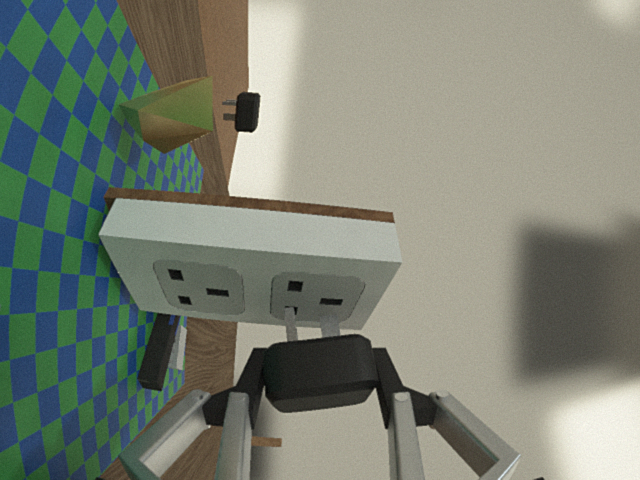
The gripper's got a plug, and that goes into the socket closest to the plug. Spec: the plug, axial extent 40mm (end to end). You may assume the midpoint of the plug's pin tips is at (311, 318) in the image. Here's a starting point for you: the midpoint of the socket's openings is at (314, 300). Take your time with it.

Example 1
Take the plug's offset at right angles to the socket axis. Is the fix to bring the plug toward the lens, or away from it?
Toward the lens, 9.1 mm.
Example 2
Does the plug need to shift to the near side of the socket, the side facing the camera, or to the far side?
near
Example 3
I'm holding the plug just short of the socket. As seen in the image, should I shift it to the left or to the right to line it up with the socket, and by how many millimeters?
To the right, 1.1 mm
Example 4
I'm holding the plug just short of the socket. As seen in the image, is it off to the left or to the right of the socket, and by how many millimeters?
To the left, 1.1 mm
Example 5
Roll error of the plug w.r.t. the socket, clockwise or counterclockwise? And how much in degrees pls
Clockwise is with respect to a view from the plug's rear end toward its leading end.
9 degrees counterclockwise
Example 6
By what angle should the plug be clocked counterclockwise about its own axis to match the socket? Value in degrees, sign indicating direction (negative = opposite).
-9
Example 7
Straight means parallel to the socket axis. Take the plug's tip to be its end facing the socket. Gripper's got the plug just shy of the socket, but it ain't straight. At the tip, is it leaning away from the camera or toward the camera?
Toward
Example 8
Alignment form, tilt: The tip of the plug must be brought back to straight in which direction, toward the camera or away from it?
The tip must be brought back 2° away from the camera.
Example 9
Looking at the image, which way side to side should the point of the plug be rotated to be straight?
Right
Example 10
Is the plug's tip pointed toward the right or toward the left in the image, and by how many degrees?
Toward the left, 7°
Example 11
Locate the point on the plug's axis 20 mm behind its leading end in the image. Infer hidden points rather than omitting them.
(317, 359)
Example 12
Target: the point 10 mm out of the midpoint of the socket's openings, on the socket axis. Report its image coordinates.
(314, 321)
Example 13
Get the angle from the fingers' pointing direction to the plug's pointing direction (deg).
40
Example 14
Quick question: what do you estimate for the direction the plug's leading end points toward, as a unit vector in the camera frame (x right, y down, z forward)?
[-0.13, -0.79, 0.60]
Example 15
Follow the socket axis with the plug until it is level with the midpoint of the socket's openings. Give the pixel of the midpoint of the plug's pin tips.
(311, 310)
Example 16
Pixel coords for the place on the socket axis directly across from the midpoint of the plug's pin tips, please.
(314, 309)
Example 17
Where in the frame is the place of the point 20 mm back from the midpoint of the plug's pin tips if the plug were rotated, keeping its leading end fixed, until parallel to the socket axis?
(311, 359)
